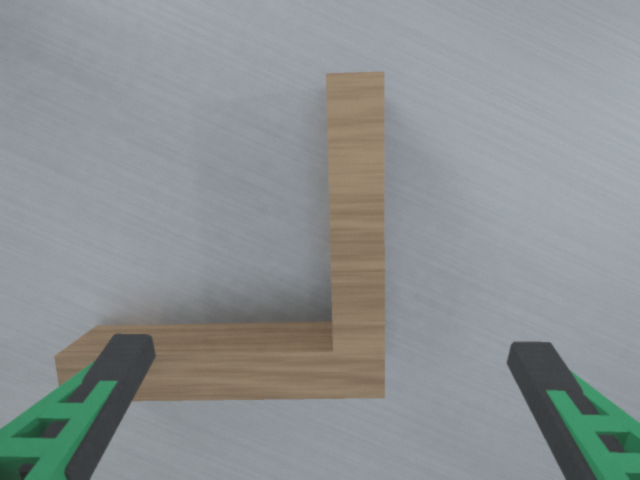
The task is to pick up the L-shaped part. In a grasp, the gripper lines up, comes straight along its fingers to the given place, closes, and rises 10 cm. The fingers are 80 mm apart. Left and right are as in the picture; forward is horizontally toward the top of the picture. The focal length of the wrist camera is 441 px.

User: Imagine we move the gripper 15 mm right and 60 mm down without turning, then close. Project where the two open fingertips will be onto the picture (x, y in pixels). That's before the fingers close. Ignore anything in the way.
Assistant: (261, 274) and (485, 278)

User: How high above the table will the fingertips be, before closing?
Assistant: 9 mm

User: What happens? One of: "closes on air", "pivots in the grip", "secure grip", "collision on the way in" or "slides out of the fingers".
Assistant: secure grip
